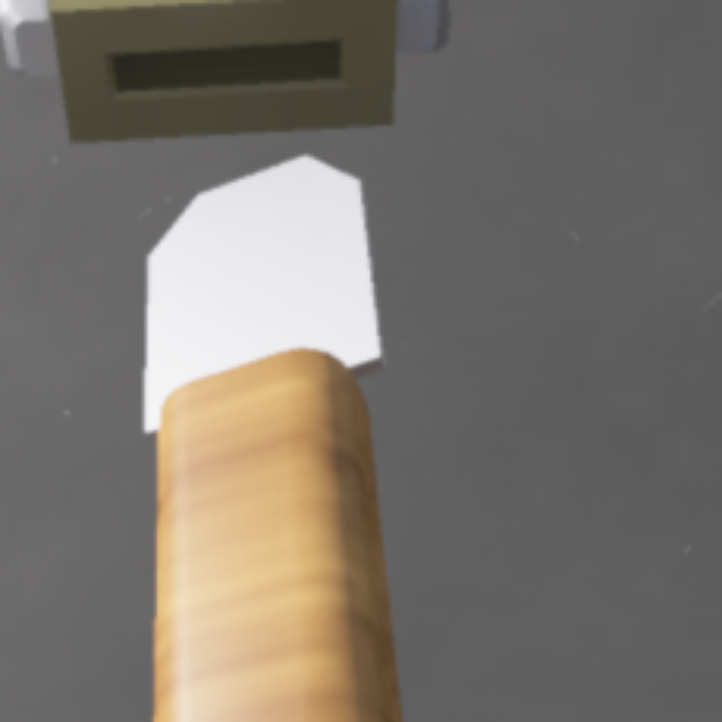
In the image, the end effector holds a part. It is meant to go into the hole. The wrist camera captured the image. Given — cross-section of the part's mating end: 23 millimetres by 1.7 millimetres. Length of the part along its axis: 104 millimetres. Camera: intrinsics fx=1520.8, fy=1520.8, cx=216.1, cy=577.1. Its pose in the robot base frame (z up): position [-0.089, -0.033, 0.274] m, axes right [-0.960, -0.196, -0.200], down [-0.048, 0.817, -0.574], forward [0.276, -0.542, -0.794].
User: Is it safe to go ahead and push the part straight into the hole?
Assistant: No. Twist the part 20° clockwise, as seen from its rear end. Move the part 2.3 mm to the left. Then slide it straight in.
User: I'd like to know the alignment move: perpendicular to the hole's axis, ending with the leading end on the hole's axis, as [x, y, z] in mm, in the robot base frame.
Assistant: [2.2, 0.5, 0.6]
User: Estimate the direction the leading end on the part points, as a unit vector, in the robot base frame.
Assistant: [0.23, -0.97, -0.06]
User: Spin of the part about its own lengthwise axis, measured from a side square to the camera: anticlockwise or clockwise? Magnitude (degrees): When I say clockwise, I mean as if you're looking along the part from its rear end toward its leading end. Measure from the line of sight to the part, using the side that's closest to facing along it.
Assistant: Anticlockwise, 20°
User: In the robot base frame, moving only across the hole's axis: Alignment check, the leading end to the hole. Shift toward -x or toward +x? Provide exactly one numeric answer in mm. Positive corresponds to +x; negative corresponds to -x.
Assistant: 2.2
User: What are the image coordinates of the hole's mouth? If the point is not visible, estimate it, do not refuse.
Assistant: [227, 70]
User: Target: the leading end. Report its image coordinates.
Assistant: [252, 179]
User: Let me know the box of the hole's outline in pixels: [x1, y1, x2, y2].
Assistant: [111, 44, 342, 95]
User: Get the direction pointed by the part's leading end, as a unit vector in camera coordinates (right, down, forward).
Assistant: [-0.01, -0.77, 0.64]
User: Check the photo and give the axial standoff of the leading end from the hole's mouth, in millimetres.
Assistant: 20.4 mm
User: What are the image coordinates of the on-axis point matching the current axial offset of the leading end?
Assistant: [230, 178]
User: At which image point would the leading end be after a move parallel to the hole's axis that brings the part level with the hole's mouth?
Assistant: [247, 71]
